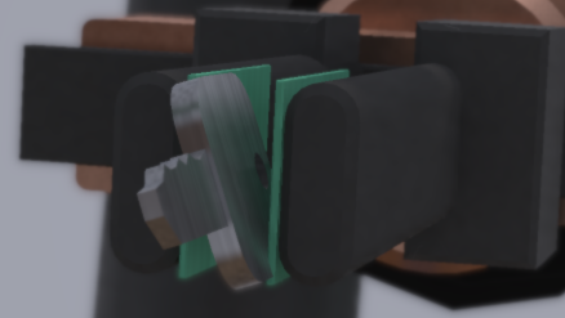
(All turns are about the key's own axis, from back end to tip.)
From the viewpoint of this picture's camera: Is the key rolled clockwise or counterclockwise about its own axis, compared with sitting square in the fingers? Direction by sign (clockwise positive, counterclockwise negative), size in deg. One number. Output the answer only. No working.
-20
